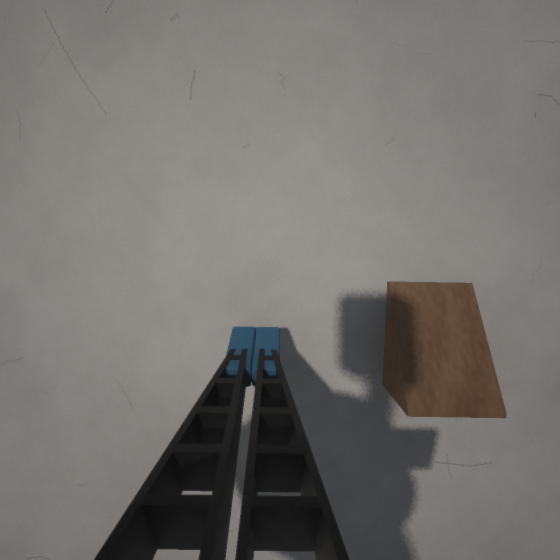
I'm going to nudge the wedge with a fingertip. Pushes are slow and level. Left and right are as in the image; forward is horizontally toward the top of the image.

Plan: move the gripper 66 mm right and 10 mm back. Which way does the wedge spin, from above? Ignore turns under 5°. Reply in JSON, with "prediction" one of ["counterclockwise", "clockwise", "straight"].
{"prediction": "straight"}
